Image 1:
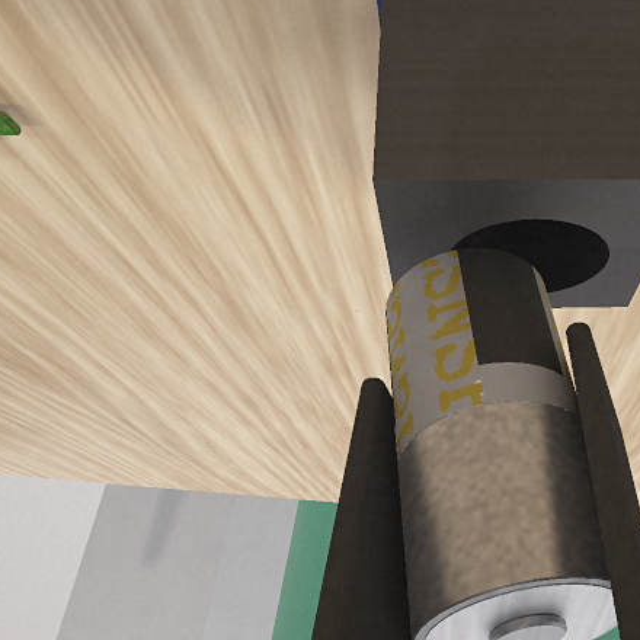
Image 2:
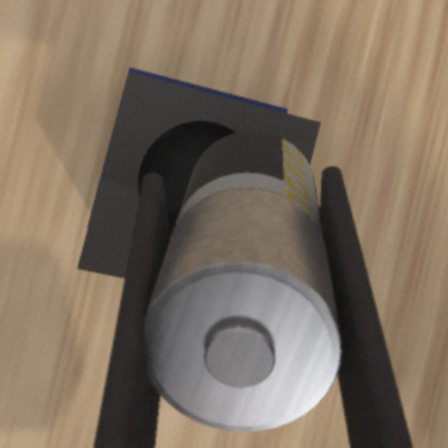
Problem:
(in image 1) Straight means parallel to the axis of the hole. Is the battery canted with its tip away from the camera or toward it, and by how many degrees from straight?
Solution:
Tip away from the camera, 17°

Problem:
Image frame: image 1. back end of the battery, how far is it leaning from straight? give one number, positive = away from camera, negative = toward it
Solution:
-17°

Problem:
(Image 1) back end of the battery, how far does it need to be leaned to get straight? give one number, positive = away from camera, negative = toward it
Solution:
+17°

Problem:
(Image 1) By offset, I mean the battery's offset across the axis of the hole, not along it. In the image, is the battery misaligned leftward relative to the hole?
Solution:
Yes

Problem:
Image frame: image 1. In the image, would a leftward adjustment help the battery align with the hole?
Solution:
No

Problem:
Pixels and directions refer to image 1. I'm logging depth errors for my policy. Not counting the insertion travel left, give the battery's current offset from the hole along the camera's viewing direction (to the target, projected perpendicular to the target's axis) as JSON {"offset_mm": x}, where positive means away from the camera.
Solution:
{"offset_mm": 1}

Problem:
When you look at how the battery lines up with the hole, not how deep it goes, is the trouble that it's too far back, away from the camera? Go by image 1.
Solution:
Yes

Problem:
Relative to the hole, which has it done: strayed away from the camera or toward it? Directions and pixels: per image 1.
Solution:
away

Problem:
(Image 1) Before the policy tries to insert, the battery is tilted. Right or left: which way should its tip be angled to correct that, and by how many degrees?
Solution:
Right, 8 degrees

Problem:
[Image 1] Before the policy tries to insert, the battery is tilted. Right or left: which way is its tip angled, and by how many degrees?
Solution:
Left, 8 degrees
